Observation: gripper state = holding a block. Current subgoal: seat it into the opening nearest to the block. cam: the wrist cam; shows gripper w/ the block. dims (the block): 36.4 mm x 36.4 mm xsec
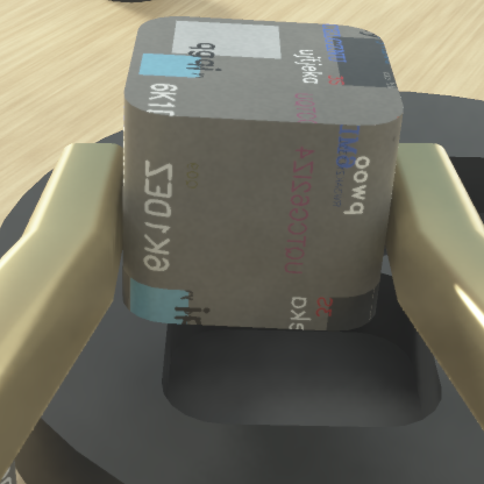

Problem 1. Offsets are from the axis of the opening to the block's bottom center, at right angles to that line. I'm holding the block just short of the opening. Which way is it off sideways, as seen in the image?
Left.
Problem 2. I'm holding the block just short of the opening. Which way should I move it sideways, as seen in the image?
Right.
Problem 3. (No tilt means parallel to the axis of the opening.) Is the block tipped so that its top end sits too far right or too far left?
right
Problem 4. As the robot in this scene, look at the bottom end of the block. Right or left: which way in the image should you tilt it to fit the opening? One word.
right
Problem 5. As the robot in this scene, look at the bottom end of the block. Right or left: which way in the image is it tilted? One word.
left
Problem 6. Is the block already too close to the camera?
Yes
